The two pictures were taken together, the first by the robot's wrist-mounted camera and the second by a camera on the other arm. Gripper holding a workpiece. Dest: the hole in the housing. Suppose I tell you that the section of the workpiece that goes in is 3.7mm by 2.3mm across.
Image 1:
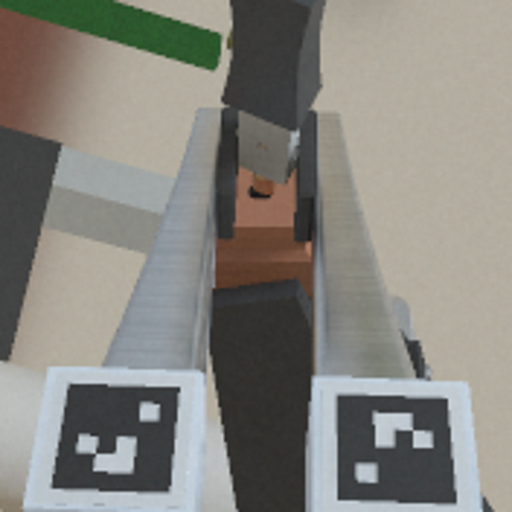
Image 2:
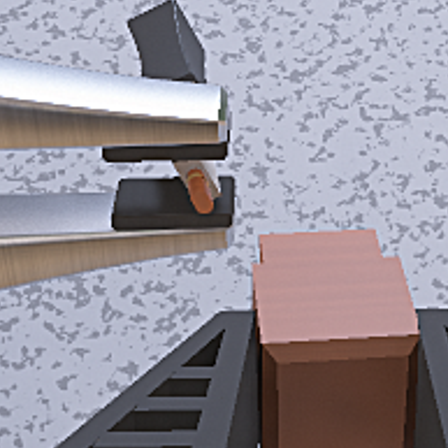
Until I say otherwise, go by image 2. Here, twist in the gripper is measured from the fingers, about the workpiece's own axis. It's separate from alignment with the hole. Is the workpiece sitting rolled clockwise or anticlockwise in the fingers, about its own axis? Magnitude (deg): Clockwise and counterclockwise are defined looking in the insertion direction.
clockwise, 23°

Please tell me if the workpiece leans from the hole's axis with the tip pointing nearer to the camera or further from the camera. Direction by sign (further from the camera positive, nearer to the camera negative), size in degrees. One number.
+1

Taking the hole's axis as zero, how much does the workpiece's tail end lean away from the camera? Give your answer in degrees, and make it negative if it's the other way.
-1

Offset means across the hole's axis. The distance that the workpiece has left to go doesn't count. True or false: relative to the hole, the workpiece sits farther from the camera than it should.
False

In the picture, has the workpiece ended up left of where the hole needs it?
Yes

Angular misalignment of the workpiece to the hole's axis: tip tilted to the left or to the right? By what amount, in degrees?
right, 4°

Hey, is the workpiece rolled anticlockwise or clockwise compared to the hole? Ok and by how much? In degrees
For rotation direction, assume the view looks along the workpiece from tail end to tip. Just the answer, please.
clockwise, 25°

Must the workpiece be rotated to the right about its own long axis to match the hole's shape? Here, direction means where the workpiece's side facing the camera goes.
yes
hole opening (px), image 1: [260, 191]
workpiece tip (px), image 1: [263, 186]
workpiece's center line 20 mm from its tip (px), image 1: [270, 108]
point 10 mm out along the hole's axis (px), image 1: [262, 155]
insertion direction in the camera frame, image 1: [-0.03, 0.65, 0.76]
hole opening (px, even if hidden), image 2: [316, 284]
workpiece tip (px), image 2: [202, 202]
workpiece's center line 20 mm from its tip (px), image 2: [185, 126]
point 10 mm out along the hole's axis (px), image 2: [307, 238]
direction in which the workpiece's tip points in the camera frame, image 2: [0.22, 0.58, -0.79]
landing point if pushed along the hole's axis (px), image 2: [209, 290]
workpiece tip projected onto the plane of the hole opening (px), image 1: [260, 258]

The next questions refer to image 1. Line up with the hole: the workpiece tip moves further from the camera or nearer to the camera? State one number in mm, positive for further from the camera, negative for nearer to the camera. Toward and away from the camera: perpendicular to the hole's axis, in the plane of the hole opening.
+12.6

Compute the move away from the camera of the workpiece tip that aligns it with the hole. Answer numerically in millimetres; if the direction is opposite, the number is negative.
+12.6

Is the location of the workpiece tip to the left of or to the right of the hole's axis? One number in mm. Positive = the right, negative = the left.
+0.5

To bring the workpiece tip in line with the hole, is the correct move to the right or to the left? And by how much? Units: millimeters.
left, 0.5 mm
